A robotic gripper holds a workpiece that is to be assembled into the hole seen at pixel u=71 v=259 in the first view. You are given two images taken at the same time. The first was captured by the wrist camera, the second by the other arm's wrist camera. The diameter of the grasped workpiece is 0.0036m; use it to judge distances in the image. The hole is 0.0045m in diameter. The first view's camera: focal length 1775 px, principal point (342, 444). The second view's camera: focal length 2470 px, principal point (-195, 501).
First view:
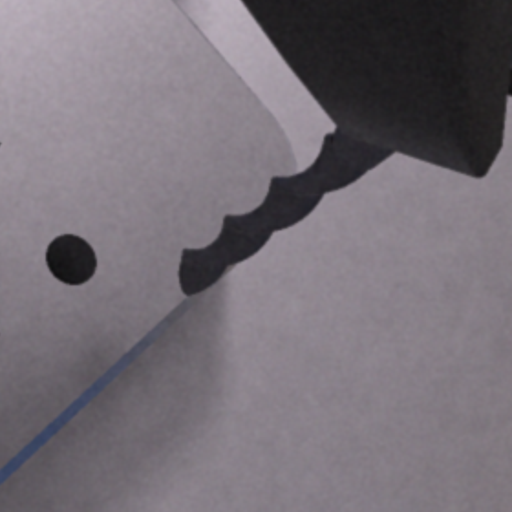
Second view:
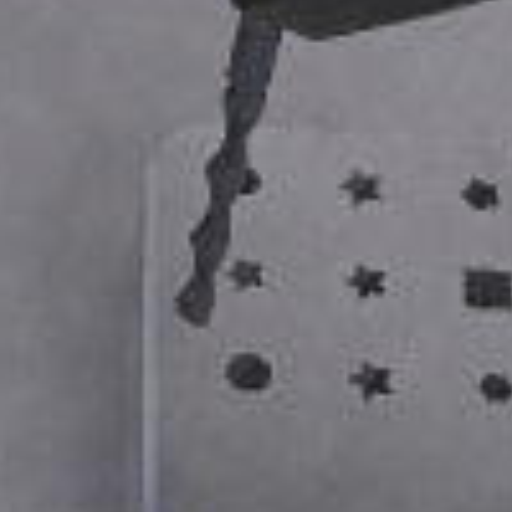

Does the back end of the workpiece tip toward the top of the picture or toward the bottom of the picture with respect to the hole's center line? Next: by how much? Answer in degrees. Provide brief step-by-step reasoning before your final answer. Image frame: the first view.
Leading end at (188, 274)
30 mm back along its center line: (346, 153)
If it were straight, that would be at (363, 139)
The difference has a component of 16.8 px toward the bottom of the picture
At about 14.26 px/mm, that's 16.8 / 14.26 = 1.2 mm
Its back end leans asin(1.2 / 30) = 2° that way, so its leading end points toward the top of the picture
=> down, 2 deg
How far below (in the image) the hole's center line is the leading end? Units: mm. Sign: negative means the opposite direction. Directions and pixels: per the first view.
+3.7
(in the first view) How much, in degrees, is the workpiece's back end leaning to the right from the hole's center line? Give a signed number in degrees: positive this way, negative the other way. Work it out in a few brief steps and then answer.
Leading end at (188, 274)
30 mm back along its center line: (346, 153)
If it were straight, that would be at (363, 139)
The difference has a component of 17.0 px to the left
At about 13.85 px/mm, that's 17.0 / 13.85 = 1.2 mm
Its back end leans asin(1.2 / 30) = 2° that way, so its leading end points to the right
=> -2
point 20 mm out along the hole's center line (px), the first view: (158, 178)
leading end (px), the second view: (191, 315)
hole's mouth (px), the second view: (248, 372)
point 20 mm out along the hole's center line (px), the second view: (285, 249)
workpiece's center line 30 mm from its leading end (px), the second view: (245, 90)
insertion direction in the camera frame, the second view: [-0.01, 0.50, 0.86]
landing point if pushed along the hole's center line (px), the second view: (174, 380)
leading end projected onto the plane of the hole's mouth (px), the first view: (138, 312)
